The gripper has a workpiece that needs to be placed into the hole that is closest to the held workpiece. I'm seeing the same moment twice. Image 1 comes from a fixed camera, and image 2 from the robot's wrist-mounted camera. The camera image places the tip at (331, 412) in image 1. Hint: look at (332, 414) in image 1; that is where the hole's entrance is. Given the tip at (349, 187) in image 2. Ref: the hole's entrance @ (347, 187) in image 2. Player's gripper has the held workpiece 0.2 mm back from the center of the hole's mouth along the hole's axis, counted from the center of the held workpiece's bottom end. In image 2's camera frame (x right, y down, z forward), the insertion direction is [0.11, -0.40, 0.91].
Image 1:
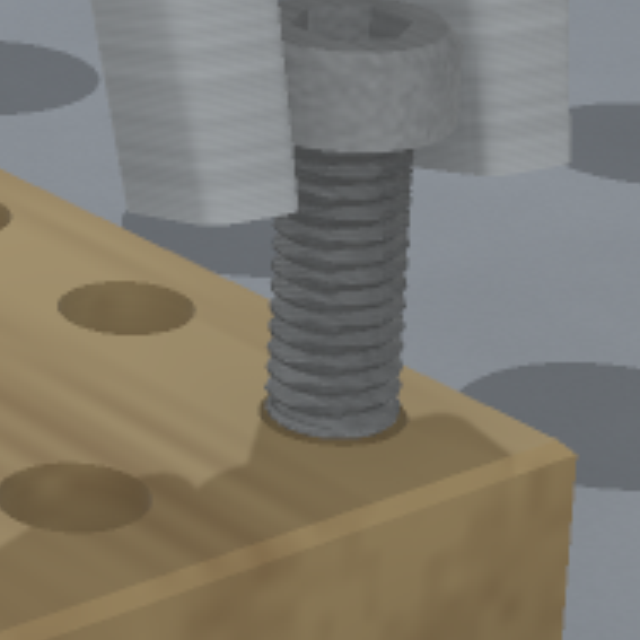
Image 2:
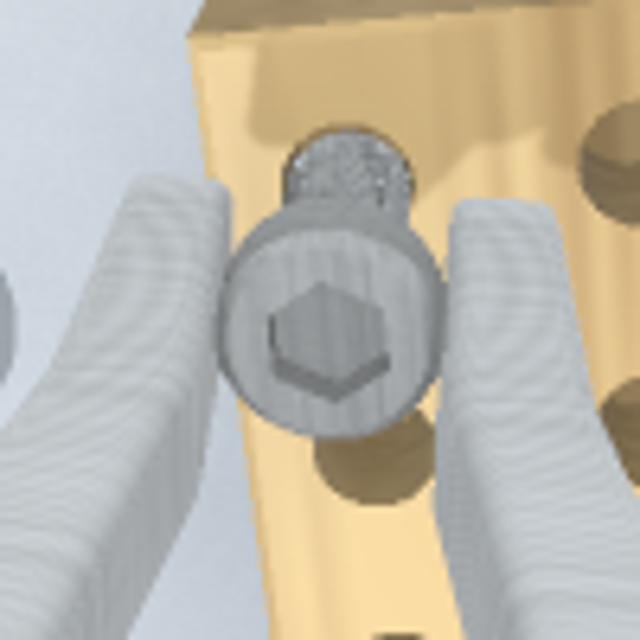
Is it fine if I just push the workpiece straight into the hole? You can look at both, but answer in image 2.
Yes. It's lined up and straight, so push it straight in.
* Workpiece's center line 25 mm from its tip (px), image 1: (348, 87)
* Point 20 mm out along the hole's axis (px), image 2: (334, 283)
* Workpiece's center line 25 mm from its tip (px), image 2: (332, 313)
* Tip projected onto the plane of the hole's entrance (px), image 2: (349, 186)
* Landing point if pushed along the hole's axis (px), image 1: (331, 415)
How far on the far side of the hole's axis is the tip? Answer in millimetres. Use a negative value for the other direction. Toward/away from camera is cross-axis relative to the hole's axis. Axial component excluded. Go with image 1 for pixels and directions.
0
